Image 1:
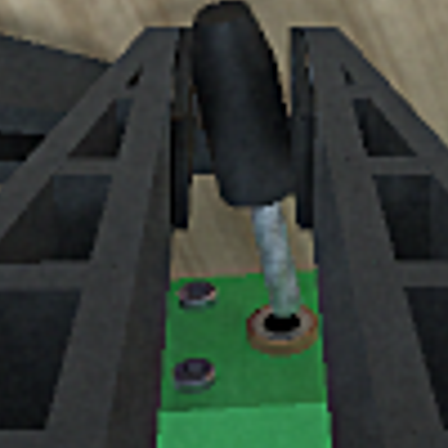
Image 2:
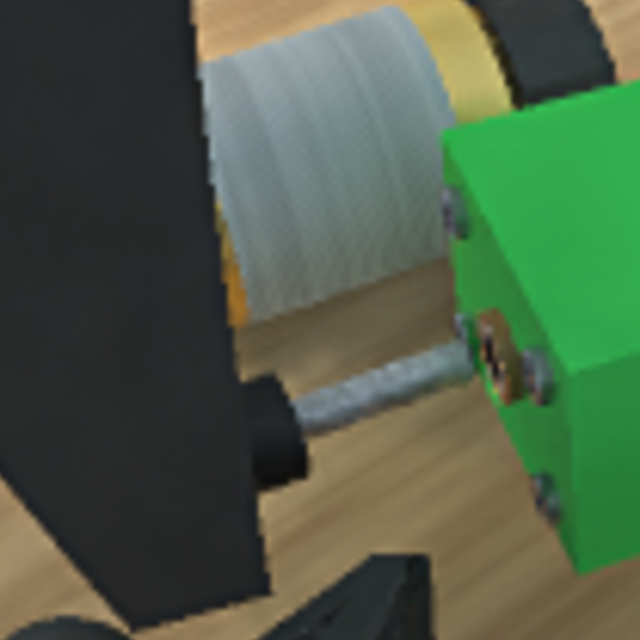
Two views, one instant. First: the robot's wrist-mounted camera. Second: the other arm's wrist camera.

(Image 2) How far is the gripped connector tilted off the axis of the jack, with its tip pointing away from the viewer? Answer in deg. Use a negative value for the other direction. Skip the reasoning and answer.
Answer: 7
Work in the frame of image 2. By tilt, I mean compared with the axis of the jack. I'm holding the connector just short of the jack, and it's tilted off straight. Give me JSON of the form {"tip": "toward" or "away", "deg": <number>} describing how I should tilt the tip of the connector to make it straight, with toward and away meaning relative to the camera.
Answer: {"tip": "toward", "deg": 7}
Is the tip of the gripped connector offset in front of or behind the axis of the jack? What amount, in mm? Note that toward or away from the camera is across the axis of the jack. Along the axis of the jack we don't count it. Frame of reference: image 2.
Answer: behind, 1 mm
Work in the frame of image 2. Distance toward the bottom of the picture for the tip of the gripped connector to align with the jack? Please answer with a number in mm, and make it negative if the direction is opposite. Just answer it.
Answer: 1
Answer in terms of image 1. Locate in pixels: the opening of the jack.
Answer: (281, 322)
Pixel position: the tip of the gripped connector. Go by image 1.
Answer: (287, 309)
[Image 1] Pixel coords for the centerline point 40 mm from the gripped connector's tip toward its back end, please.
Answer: (223, 20)
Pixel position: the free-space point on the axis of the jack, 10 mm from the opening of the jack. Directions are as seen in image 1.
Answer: (276, 251)
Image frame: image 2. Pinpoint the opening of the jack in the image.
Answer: (492, 358)
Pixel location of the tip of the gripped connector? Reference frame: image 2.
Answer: (470, 358)
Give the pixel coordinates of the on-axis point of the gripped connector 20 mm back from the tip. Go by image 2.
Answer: (269, 431)
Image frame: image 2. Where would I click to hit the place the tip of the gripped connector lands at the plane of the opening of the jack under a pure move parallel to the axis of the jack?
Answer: (489, 352)
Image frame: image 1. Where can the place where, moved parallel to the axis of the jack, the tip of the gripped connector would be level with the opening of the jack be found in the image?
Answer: (288, 322)
